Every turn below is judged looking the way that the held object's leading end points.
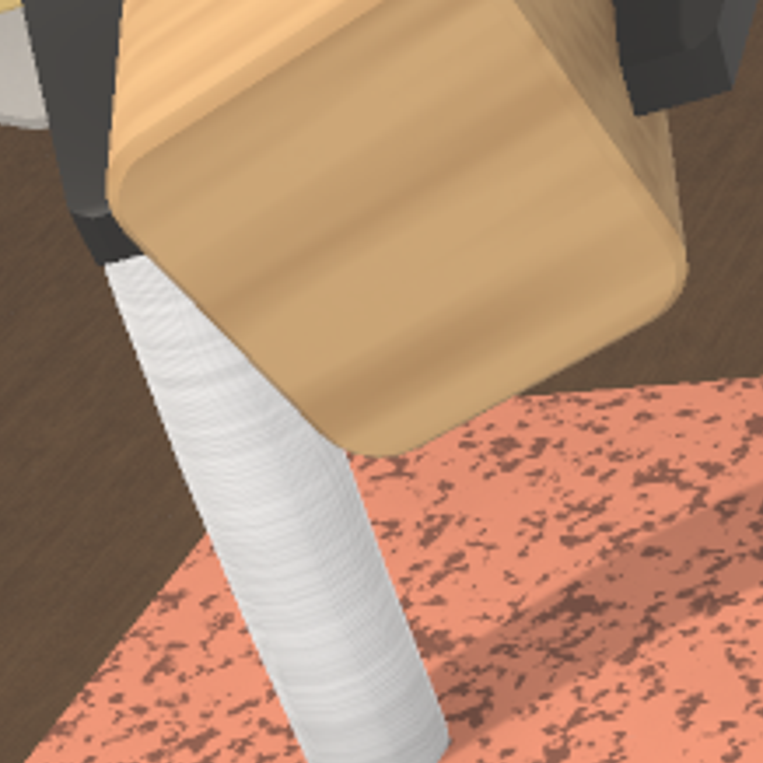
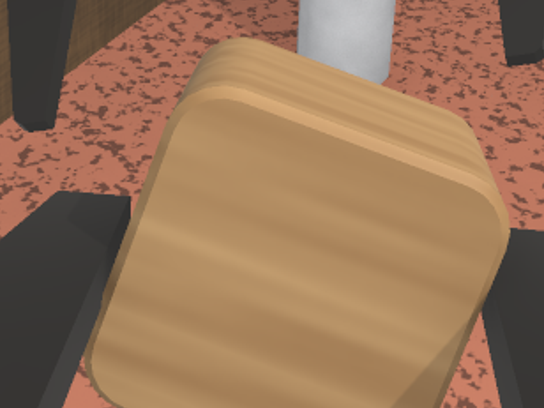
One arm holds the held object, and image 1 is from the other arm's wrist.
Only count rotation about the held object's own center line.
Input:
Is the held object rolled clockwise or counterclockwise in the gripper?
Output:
clockwise
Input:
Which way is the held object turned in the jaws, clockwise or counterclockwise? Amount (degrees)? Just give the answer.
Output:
clockwise, 16°
